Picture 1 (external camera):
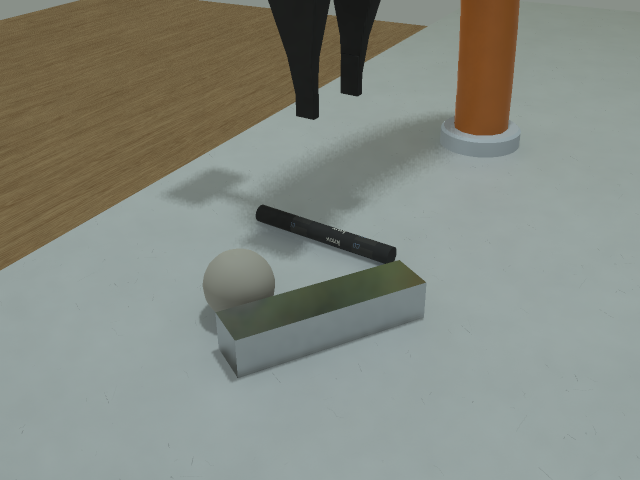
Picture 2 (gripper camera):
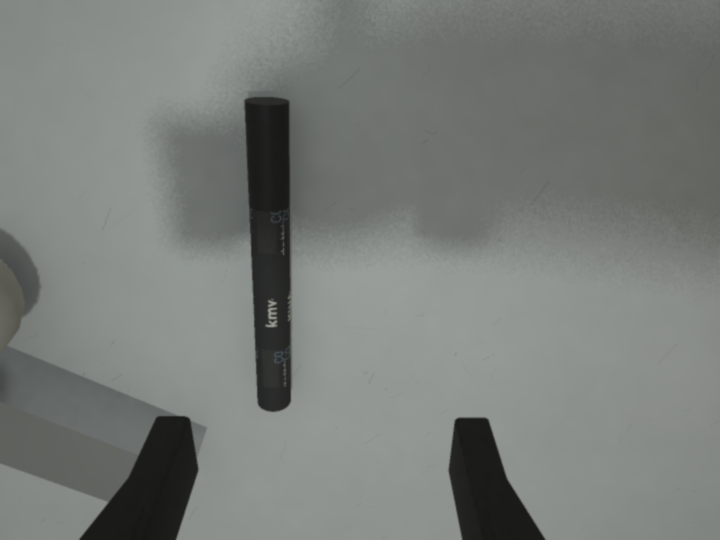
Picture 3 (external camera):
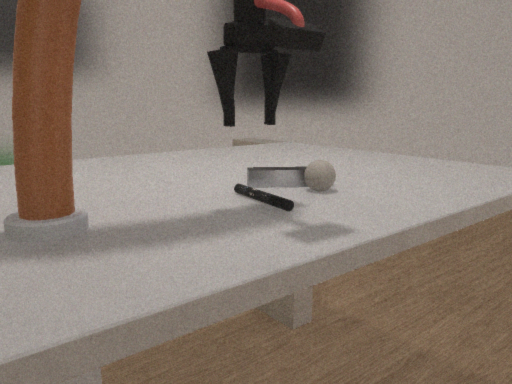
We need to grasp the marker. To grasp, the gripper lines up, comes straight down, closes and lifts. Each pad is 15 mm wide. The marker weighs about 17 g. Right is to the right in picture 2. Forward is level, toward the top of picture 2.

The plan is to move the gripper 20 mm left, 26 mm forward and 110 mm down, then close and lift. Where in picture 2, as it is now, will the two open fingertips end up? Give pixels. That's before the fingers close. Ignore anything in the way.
(208, 189) and (362, 191)

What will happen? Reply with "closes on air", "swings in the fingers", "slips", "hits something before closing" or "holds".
holds

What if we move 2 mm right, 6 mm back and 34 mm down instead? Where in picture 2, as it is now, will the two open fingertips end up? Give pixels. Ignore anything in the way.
(233, 376) and (437, 377)

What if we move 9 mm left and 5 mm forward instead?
(152, 429) and (413, 430)

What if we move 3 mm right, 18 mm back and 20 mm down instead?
(230, 438) and (443, 439)
